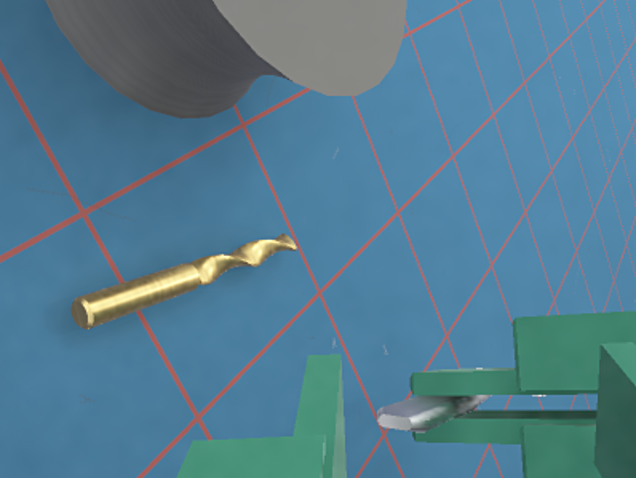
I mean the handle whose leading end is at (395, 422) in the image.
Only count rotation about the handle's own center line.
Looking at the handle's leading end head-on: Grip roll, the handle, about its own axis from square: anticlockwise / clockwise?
Clockwise
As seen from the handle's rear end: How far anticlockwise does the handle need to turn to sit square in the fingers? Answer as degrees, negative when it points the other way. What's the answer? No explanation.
-7
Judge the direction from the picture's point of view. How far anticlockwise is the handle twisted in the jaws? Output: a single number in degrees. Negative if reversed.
-7
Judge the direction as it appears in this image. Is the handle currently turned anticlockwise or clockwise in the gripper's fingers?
Clockwise
